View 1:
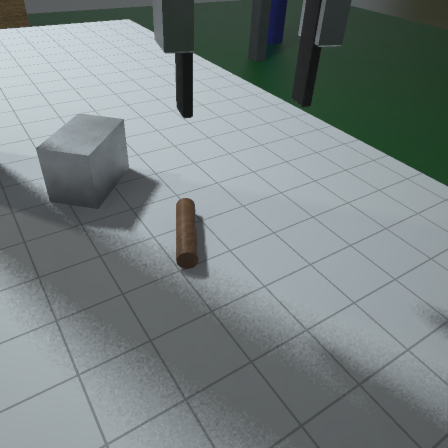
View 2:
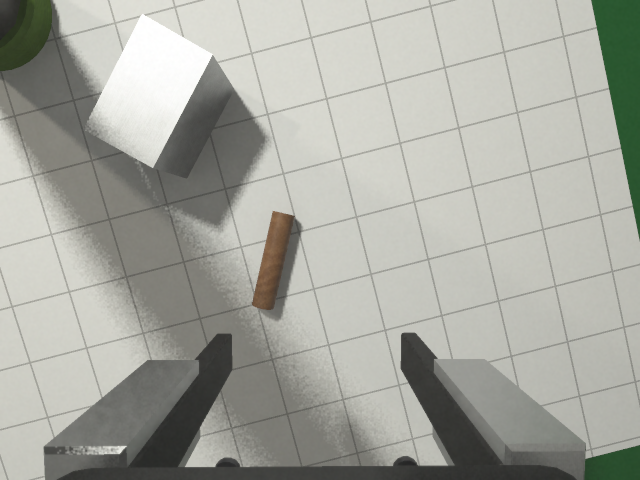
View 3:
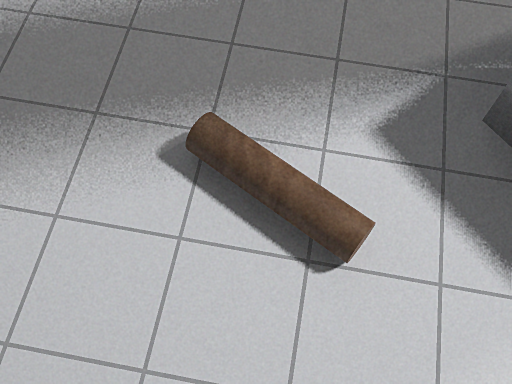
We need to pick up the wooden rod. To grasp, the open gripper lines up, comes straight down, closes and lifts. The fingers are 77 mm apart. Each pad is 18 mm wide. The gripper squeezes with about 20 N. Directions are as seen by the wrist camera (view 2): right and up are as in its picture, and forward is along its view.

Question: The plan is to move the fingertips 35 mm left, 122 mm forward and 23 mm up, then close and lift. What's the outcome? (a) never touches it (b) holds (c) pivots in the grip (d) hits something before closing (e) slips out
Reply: b
